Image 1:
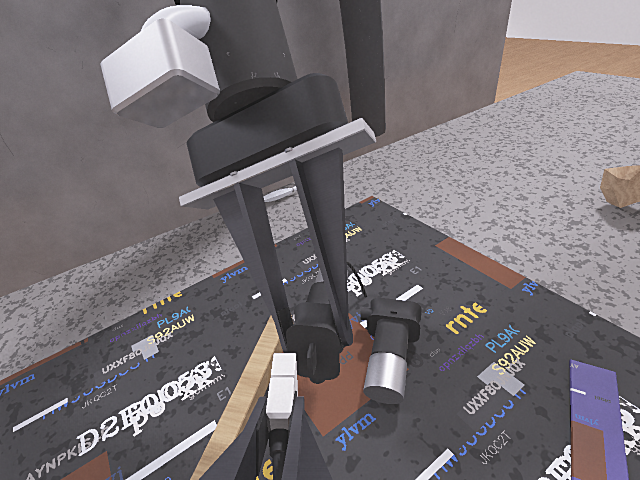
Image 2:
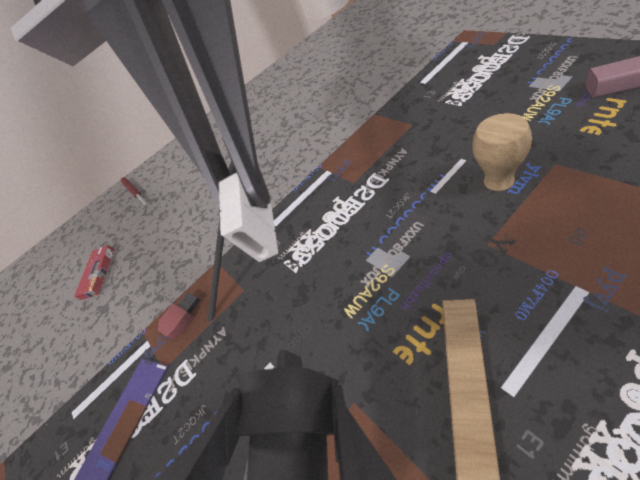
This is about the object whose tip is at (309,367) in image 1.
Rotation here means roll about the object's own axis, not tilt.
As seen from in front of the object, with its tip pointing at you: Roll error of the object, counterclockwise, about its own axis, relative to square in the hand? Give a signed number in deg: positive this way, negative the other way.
-23

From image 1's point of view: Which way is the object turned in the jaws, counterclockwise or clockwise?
clockwise

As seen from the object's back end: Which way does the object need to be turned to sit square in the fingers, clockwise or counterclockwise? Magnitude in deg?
clockwise, 23°
